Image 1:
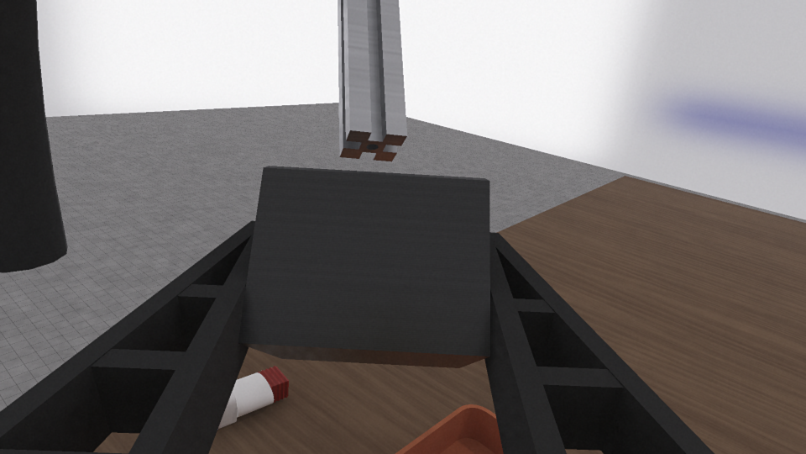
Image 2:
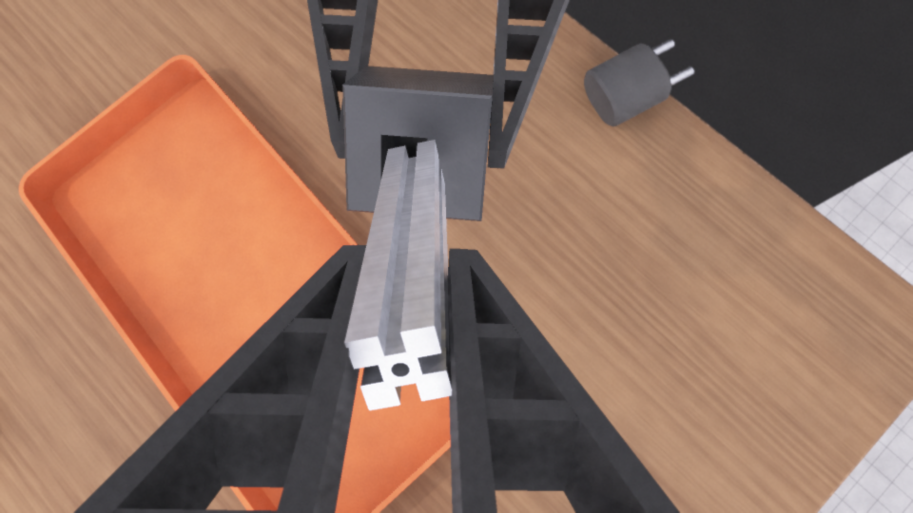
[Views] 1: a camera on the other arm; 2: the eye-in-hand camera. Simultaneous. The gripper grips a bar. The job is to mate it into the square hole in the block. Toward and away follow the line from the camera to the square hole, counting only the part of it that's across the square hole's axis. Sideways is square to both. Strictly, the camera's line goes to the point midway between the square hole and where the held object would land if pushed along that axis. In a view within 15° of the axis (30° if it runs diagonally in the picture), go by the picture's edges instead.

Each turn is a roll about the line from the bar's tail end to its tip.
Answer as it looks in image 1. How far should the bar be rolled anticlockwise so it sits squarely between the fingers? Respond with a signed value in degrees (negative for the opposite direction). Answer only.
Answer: 15
